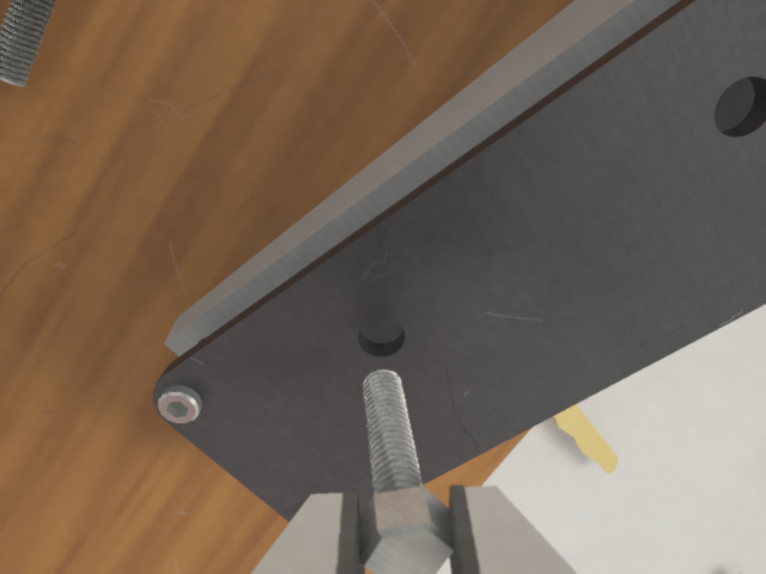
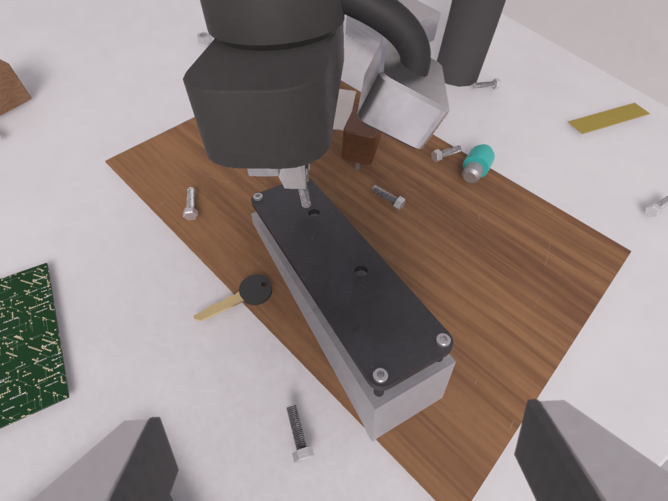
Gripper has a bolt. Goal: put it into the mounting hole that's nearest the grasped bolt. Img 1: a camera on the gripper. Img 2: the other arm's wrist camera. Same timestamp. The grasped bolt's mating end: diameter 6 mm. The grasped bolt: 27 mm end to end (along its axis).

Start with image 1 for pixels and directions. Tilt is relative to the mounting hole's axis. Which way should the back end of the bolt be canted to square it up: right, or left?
It should be canted left.
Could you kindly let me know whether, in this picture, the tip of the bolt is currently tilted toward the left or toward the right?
The tip is tilted toward the left.
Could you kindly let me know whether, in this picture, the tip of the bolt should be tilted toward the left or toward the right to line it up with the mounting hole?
The tip should be tilted toward the right.
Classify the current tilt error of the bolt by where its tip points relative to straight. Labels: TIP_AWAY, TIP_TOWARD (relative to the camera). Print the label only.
TIP_TOWARD
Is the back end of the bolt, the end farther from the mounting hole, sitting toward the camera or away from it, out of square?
Away from it
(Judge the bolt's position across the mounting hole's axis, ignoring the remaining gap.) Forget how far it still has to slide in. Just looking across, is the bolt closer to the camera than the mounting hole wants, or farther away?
farther away
